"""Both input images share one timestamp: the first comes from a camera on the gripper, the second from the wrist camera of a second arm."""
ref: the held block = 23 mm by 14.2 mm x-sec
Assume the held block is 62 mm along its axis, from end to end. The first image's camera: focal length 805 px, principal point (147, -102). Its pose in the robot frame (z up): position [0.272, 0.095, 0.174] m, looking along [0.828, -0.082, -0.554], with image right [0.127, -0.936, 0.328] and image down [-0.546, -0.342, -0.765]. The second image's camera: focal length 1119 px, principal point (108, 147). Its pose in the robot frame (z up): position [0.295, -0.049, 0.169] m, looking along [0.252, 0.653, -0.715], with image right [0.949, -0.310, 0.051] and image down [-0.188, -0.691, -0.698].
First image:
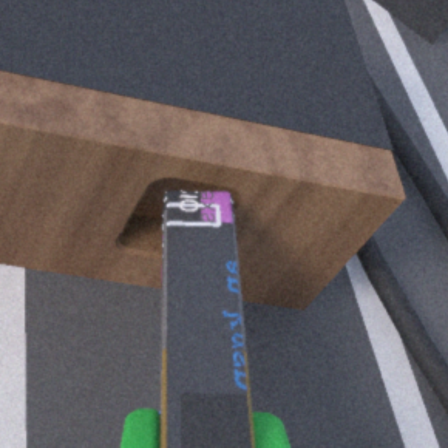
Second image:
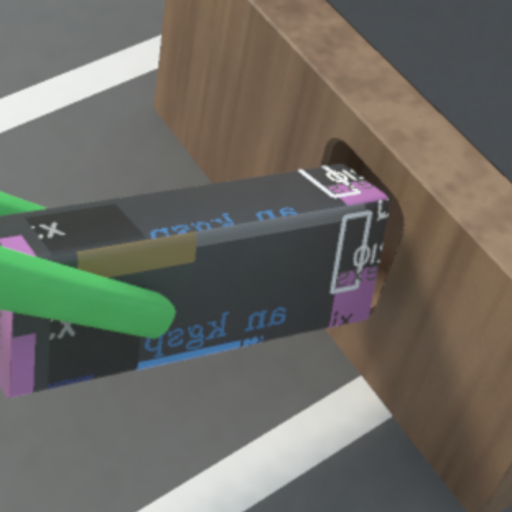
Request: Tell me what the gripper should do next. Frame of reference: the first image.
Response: Swing the held block's tail end 2.3° right and 10.3° away from the camera, pivoting on its tip. Turn it 18.5° clockwise, as seen from its tail end. Shift the held block 4.0 mm left. Then slide it straight in.

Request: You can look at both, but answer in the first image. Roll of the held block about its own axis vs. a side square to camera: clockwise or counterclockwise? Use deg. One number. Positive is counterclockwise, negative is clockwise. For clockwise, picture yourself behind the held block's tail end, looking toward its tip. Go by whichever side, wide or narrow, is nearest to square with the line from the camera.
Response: -3.6
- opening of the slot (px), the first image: (176, 222)
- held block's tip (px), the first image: (196, 231)
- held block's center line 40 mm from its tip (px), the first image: (203, 426)
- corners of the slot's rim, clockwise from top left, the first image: (156, 177), (243, 192), (195, 262), (114, 249)
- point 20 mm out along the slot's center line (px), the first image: (182, 316)
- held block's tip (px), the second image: (353, 241)
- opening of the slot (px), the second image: (350, 228)
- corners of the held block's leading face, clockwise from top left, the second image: (338, 160), (391, 198), (368, 323), (319, 279)
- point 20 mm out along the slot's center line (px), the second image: (249, 268)
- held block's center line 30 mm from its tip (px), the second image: (191, 271)
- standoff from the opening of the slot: 2.4 mm
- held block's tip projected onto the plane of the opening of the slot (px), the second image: (365, 236)
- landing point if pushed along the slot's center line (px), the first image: (195, 220)
